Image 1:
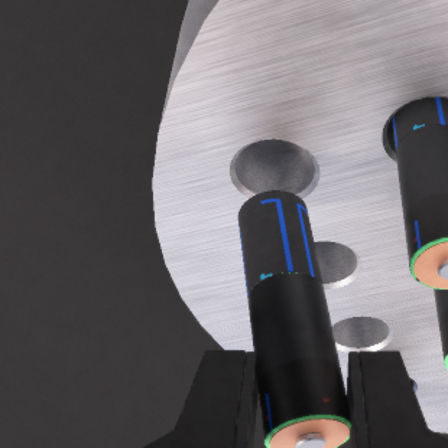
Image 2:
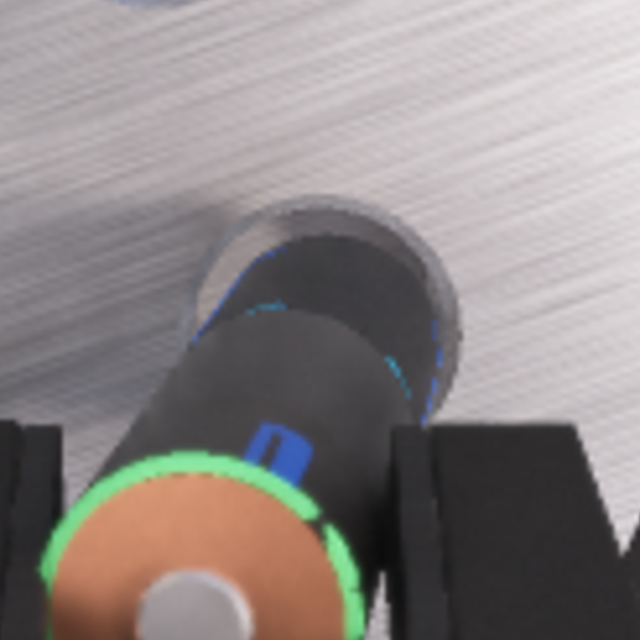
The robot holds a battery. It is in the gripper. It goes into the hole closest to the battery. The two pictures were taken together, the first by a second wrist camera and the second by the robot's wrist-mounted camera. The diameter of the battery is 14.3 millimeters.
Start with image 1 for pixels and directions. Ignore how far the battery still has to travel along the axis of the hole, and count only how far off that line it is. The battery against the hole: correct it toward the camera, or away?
toward the camera
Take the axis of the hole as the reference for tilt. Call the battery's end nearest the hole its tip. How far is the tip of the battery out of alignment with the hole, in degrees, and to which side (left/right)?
8.7 degrees, left
